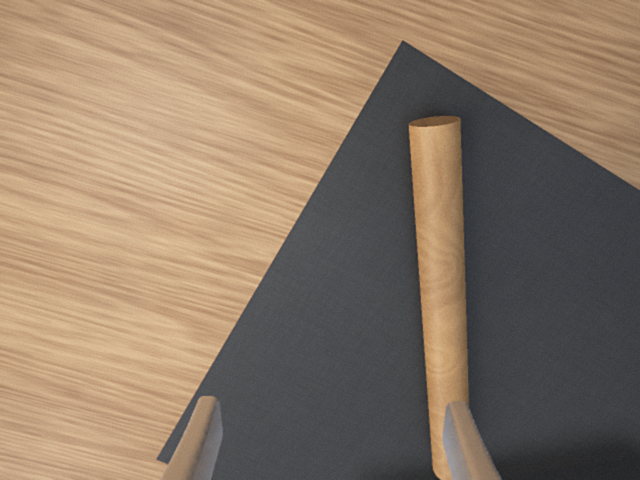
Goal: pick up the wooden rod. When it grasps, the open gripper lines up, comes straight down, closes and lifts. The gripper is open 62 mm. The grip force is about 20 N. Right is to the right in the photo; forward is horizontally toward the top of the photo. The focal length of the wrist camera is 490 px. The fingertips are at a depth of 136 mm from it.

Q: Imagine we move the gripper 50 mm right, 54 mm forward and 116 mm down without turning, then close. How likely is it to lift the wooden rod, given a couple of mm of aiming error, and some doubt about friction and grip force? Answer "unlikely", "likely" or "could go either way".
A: likely

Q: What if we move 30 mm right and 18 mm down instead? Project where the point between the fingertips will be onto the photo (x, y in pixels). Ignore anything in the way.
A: [429, 379]
